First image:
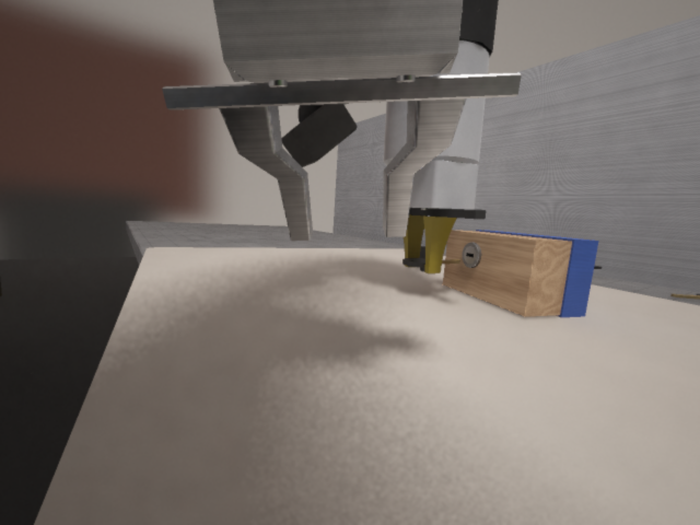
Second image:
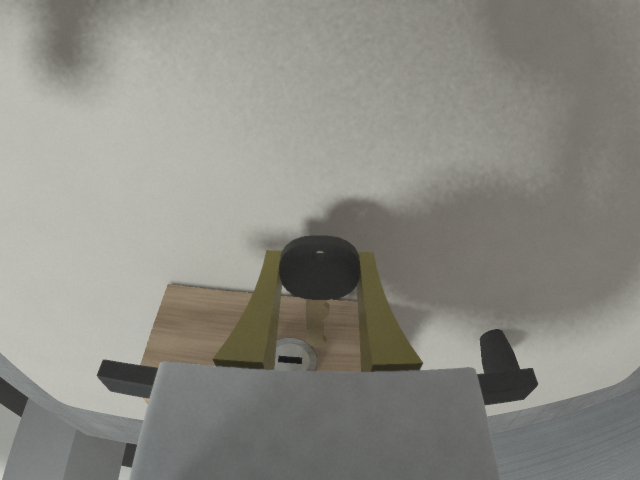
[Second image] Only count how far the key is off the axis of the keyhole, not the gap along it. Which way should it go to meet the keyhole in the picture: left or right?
Left

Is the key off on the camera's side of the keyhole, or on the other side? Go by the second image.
the other side

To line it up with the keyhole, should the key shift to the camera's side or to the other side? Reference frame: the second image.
the camera's side

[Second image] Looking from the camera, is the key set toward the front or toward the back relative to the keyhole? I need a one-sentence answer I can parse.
It is set toward the back.

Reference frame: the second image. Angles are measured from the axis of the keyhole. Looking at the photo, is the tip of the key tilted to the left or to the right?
To the right.

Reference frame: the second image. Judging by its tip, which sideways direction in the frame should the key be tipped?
Left

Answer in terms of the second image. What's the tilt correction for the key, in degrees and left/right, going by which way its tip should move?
5° left
